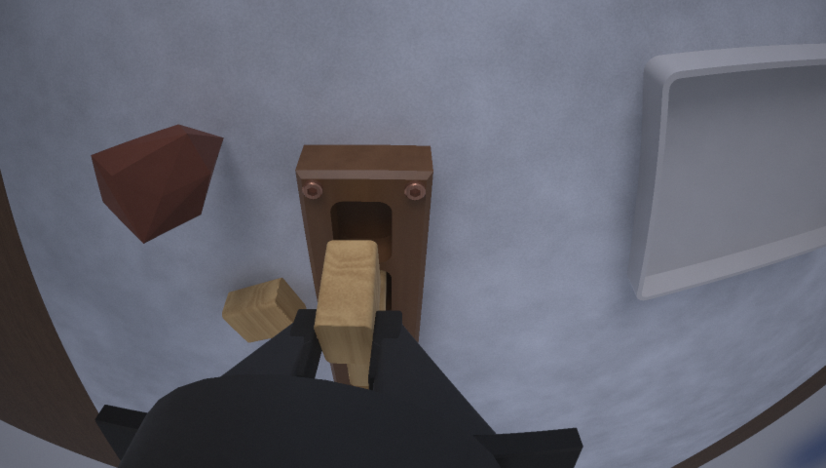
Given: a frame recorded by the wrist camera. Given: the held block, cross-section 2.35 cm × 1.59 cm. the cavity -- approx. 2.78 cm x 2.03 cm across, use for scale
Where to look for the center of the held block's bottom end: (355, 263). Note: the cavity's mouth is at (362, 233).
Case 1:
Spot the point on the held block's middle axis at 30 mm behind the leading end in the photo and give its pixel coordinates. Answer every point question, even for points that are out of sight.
(347, 344)
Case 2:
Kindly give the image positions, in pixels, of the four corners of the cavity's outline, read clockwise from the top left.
(329, 201), (392, 201), (391, 262), (335, 262)
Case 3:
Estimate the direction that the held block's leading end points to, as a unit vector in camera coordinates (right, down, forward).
[0.00, -0.74, 0.67]
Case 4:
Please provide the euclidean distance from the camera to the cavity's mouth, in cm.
14.9 cm
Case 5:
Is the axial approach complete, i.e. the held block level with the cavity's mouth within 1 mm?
no
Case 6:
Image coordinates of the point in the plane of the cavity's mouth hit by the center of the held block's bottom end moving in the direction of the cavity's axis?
(357, 241)
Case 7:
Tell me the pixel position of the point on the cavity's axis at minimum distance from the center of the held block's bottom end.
(360, 256)
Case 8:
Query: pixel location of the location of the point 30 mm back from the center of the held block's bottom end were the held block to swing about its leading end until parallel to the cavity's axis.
(348, 340)
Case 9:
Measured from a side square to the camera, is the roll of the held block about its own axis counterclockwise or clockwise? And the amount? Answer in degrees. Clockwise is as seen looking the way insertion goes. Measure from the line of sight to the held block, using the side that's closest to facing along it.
counterclockwise, 10 degrees
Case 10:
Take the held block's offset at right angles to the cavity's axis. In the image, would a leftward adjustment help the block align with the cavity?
No
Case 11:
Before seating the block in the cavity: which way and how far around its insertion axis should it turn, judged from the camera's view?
clockwise 2°
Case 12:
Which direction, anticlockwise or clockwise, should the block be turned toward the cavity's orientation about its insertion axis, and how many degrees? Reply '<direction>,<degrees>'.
clockwise,2
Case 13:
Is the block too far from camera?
Yes
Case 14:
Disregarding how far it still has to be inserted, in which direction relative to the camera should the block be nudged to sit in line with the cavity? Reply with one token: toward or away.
toward
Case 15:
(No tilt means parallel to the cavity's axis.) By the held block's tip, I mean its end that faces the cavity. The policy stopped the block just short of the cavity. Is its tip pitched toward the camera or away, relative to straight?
Its tip is pitched toward the camera.
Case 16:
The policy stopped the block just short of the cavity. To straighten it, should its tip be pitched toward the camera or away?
Its tip should be pitched away from the camera.
